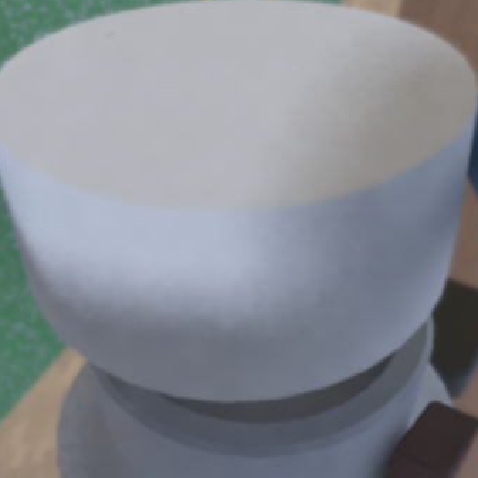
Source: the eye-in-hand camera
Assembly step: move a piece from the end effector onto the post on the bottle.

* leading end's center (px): (237, 233)
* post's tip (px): (258, 308)
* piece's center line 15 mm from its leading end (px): (233, 144)
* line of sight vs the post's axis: 44°
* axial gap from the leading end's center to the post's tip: 16 mm
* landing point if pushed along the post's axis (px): (238, 309)
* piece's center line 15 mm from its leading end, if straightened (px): (236, 143)
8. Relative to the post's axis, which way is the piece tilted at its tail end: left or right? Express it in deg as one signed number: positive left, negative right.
1
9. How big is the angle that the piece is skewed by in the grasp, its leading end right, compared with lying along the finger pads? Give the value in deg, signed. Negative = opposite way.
1
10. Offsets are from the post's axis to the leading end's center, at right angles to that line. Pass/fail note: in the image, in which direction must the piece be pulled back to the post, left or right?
Right
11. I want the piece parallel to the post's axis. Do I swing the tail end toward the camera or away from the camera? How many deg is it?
1° away
